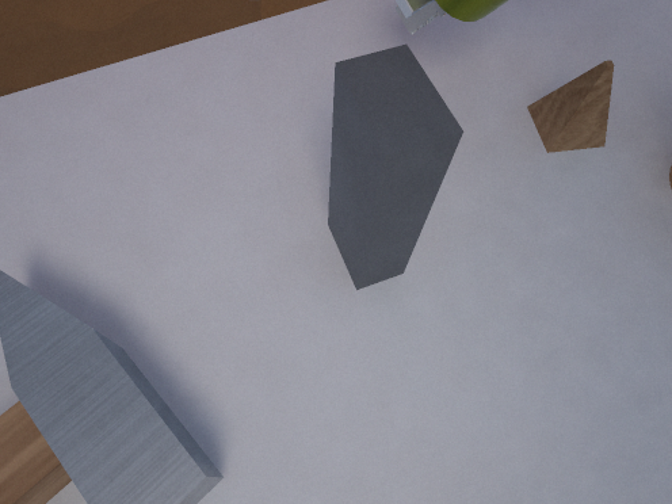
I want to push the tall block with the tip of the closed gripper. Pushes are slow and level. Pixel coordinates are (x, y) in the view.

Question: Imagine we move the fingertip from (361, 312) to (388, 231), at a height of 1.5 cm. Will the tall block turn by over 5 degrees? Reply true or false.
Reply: true
